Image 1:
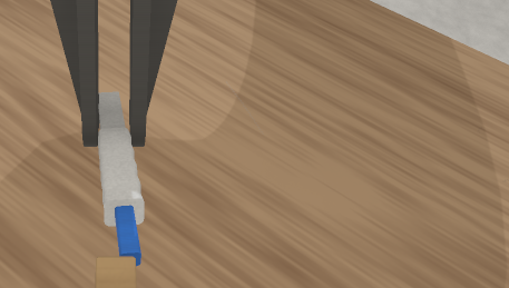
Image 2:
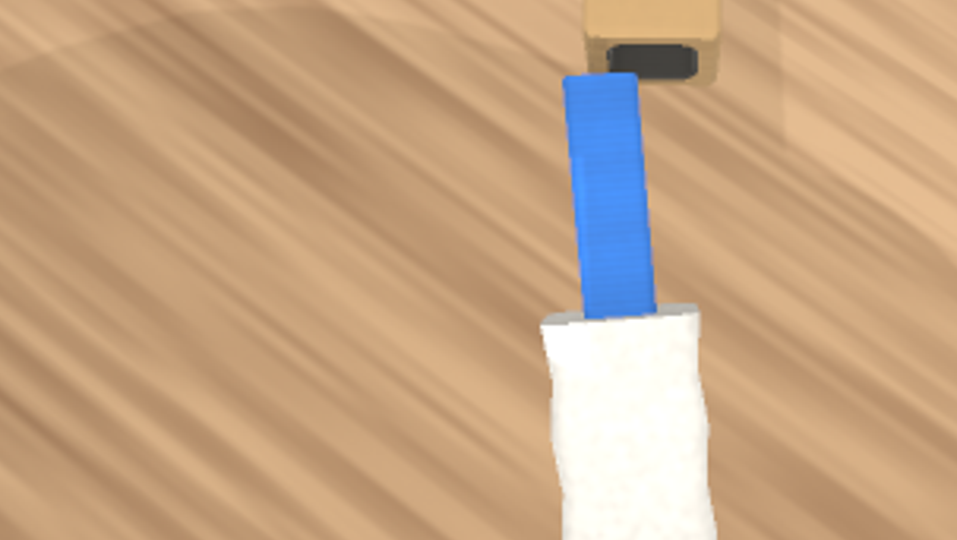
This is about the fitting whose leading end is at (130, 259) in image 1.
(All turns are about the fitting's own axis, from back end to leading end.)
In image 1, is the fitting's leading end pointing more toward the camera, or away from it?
toward
